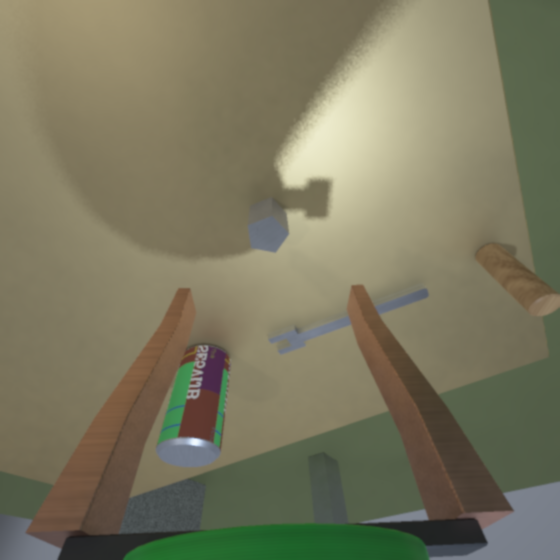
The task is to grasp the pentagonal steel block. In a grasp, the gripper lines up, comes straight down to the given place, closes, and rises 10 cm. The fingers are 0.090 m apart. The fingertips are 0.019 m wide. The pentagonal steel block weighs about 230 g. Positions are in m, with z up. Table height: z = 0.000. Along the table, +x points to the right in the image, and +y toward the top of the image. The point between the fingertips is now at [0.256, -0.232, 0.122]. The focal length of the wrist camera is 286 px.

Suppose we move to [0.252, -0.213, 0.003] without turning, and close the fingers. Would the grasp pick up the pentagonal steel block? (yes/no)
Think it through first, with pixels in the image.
Open fingertips: [212, 191] and [316, 190]
Their height above the table: 0.003 m
Way in: clear.
The fingers overlap it by 0.034 m from their tips.
They meet a corner or a slope.
That's too steep for friction to hold.
Answer: no

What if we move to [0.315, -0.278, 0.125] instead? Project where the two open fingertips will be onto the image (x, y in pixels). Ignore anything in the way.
[292, 352] and [424, 348]

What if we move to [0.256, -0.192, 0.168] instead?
[146, 305] and [393, 300]

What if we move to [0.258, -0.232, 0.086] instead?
[206, 264] and [339, 262]

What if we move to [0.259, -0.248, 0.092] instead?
[210, 289] and [340, 286]

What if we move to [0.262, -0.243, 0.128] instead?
[204, 321] and [357, 317]

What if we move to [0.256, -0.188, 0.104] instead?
[184, 215] and [353, 213]

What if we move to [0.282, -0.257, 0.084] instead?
[245, 290] and [366, 287]

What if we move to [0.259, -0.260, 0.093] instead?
[212, 302] and [338, 300]
